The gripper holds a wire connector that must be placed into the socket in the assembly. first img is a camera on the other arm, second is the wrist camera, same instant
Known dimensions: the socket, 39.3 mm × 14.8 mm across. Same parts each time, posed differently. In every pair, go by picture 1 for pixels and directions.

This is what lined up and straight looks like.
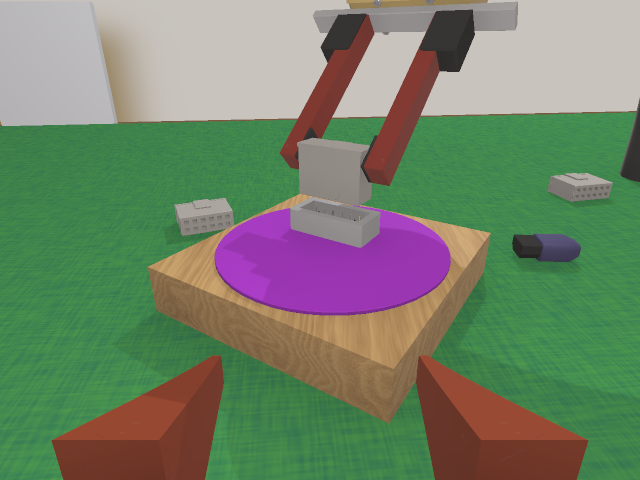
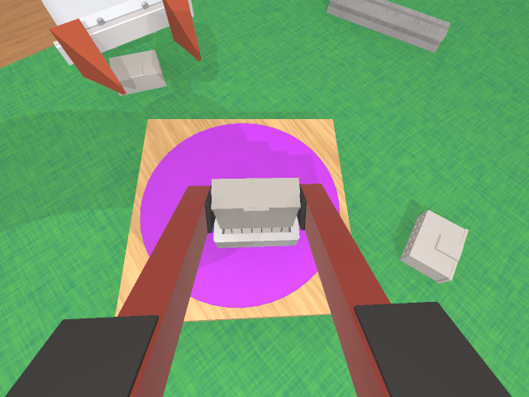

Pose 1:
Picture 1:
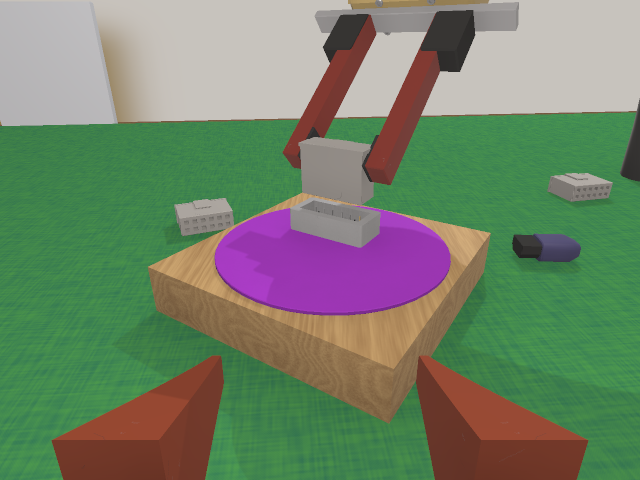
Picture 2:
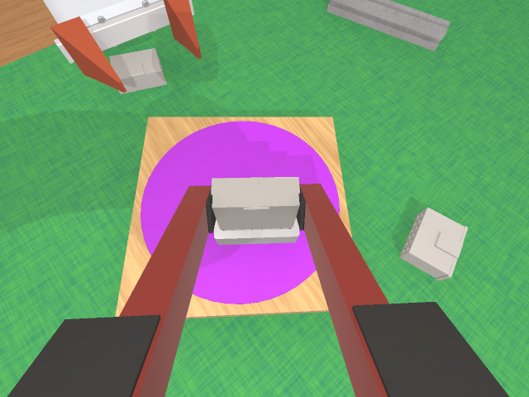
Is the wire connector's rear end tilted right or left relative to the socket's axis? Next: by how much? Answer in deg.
left, 1°

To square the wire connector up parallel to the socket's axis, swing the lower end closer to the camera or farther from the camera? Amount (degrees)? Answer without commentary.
closer, 2°

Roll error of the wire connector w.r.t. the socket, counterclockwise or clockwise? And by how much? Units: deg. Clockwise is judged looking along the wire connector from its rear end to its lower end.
0°

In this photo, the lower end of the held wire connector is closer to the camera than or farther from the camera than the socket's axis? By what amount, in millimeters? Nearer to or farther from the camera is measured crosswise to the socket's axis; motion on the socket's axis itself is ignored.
farther, 2.1 mm
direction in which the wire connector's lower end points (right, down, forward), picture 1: [0.03, 0.89, 0.46]

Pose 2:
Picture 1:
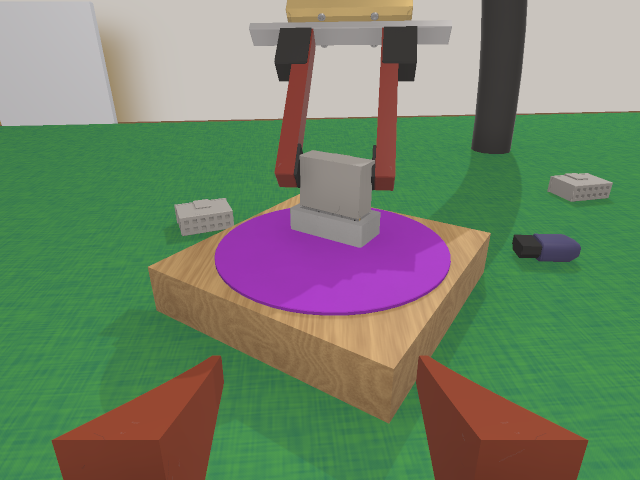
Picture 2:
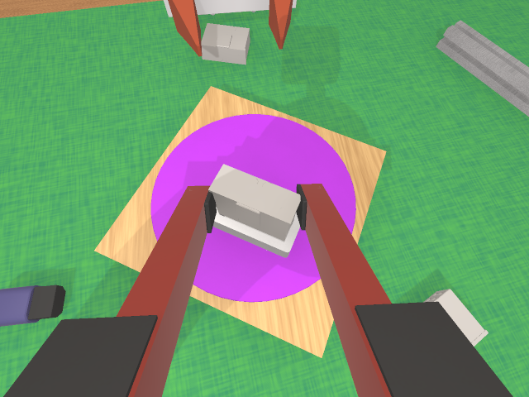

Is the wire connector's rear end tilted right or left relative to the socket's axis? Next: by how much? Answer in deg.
0°

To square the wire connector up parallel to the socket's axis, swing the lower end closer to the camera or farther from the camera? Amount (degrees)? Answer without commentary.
0°

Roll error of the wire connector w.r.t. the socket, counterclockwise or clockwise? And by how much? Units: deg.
0°

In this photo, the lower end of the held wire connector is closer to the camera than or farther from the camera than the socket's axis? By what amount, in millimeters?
0.0 mm
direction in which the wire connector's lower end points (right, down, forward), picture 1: [0.00, 0.90, 0.43]

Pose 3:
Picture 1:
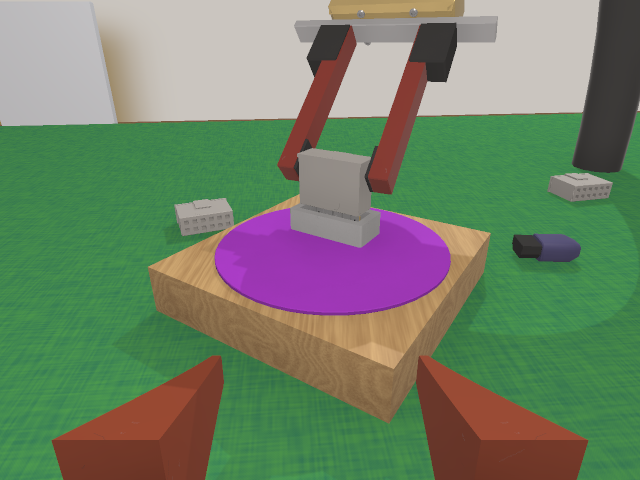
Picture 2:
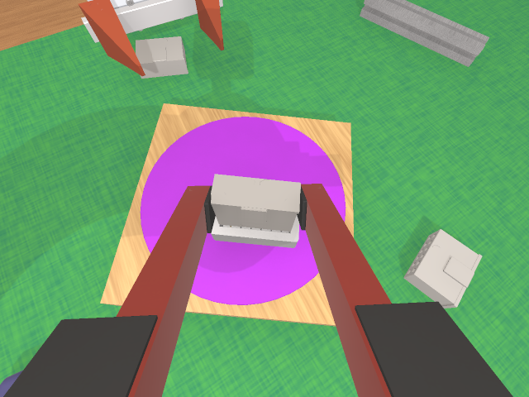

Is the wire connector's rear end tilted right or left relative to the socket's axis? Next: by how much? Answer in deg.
0°

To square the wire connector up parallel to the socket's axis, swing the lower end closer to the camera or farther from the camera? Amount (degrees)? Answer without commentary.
0°

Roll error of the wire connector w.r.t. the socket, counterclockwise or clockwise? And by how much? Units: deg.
0°

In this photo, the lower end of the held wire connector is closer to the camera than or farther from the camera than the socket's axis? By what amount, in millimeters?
0.0 mm
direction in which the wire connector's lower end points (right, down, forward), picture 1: [0.01, 0.90, 0.43]

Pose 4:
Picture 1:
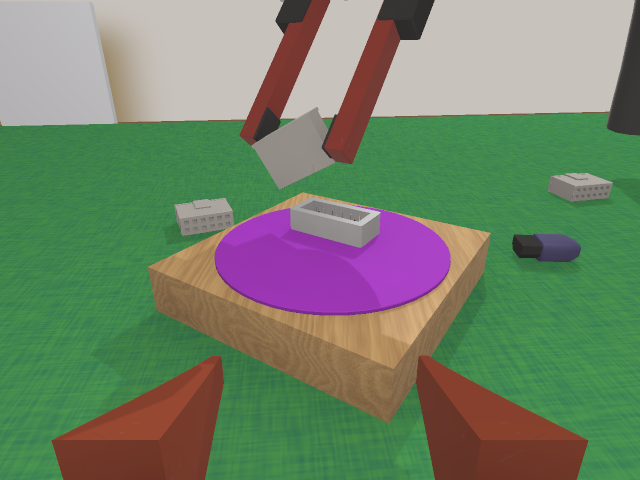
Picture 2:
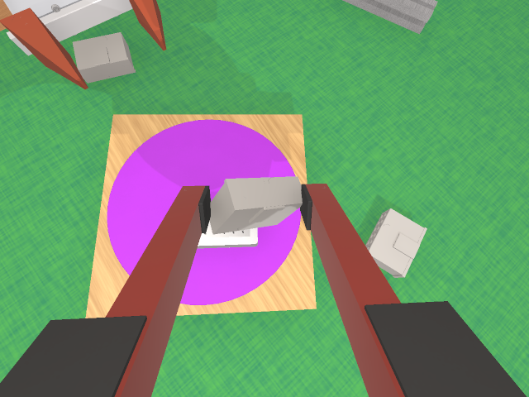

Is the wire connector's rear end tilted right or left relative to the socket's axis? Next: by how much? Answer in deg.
left, 29°

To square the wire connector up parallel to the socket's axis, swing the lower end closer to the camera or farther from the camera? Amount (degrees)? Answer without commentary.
farther, 5°

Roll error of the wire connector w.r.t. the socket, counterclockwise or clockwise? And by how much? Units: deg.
counterclockwise, 15°

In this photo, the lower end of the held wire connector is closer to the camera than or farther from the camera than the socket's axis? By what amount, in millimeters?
farther, 9.0 mm
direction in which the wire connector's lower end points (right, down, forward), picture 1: [0.49, 0.82, 0.30]

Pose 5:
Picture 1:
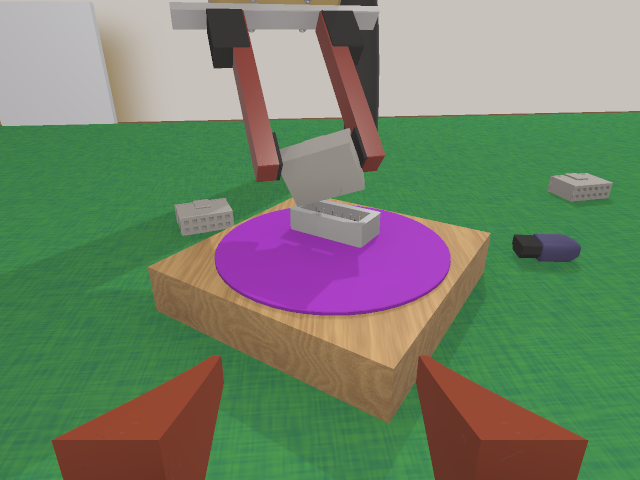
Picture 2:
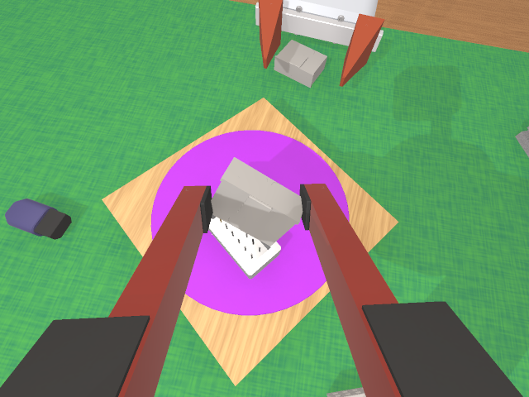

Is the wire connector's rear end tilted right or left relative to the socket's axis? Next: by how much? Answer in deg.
left, 19°

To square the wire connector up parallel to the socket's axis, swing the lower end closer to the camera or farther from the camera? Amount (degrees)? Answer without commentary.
closer, 16°

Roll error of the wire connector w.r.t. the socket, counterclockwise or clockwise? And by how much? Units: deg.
counterclockwise, 27°

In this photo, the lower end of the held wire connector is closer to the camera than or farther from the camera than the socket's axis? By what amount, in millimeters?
closer, 3.2 mm
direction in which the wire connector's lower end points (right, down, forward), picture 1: [0.34, 0.71, 0.62]
